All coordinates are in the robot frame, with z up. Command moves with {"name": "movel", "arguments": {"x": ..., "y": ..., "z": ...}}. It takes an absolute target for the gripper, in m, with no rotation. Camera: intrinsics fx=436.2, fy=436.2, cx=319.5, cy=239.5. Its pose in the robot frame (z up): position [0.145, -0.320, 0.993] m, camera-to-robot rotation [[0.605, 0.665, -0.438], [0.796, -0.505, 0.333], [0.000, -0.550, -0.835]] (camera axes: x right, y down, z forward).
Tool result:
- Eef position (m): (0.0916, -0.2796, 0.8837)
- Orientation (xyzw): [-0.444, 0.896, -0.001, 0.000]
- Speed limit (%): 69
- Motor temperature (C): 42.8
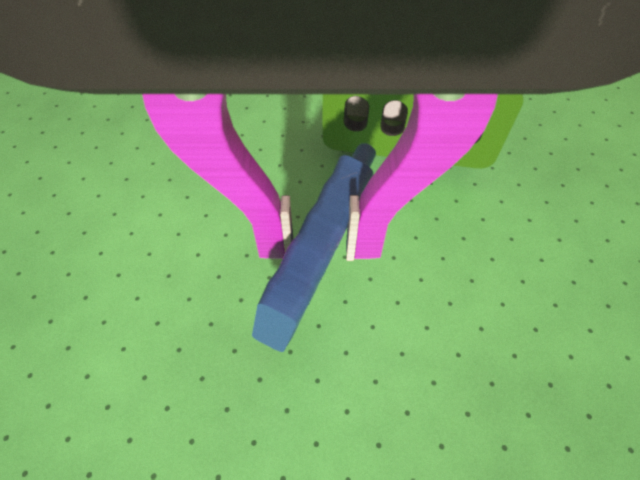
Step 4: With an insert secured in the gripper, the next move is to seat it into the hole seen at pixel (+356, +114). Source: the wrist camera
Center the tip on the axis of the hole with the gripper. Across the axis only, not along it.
{"name": "movel", "arguments": {"x": 0.0873, "y": -0.2835, "z": 0.8781}}
